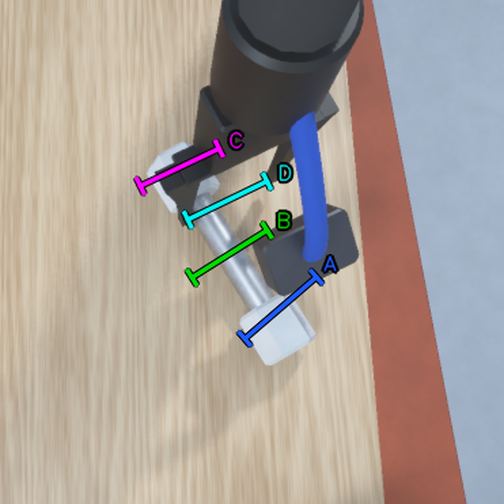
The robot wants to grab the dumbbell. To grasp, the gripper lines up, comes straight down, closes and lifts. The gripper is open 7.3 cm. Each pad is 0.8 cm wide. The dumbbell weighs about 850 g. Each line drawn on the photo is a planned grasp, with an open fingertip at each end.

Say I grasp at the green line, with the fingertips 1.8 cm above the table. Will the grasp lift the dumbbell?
Yes.
